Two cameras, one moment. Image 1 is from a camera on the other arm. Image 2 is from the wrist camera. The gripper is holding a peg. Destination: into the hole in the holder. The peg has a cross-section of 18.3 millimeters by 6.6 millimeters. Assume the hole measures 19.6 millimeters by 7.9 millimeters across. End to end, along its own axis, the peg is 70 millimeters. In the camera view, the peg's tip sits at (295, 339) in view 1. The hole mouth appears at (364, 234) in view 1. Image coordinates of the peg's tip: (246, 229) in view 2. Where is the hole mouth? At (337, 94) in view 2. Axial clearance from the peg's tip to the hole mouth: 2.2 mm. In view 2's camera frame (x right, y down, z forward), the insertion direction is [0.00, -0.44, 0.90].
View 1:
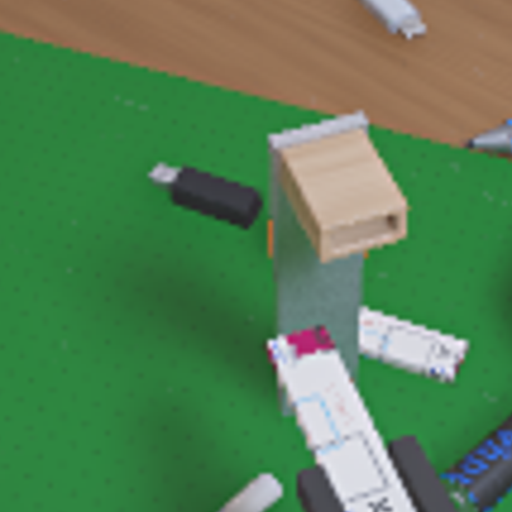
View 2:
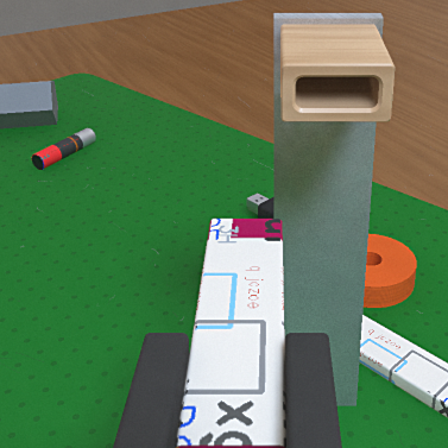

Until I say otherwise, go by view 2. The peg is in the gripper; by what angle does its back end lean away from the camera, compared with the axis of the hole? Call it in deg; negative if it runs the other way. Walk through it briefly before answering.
If it were straight, the peg would be seen about 33° from end-on
It's seen about 33° from end-on
Its back end leans 33 - 33 = 0°
=> 0
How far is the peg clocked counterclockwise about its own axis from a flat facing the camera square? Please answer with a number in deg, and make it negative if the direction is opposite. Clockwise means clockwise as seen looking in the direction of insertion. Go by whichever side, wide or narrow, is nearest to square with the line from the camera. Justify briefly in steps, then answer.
Across its tip, its midline runs from (210, 229) to (282, 229)
Square to the camera, that would run from (210, 227) to (282, 232)
So it's rolled about 4° counterclockwise
=> 4
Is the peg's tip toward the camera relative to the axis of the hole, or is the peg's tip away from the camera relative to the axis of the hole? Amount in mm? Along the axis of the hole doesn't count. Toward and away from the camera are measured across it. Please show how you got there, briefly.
View 2: tip at (246, 229), hole at (337, 94)
View 1: tip at (295, 339), hole at (364, 234)
Let g be the gap along the axis, d the offset away from view 2's camera, and s the offset to the right in view 2
s ≈ -23.7 mm
In view 2 it looks 28.6 mm out along the axis: 0.38 g + 0.91 d + 0.18 s = 28.6
In view 1 it looks 17.7 mm out along the axis: 0.8 g + 0.58 d + 0.18 s = 17.7
Solving: g = 1.8 mm, d = 35.4 mm
=> away, 35.4 mm
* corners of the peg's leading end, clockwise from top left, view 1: (266, 341), (324, 324), (324, 337), (266, 354)
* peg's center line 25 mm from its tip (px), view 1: (326, 404)
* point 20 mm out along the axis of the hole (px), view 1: (392, 285)
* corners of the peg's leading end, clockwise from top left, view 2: (209, 218), (282, 218), (282, 240), (210, 240)
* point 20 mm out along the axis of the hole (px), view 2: (345, 129)
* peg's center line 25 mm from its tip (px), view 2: (242, 290)
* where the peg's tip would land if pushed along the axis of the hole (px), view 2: (246, 225)
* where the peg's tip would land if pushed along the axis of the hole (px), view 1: (292, 334)
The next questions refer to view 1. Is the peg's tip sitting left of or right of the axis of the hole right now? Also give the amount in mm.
left, 31.5 mm
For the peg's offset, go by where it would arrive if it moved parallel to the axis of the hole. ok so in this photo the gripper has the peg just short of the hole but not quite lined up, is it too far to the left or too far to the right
too far to the left
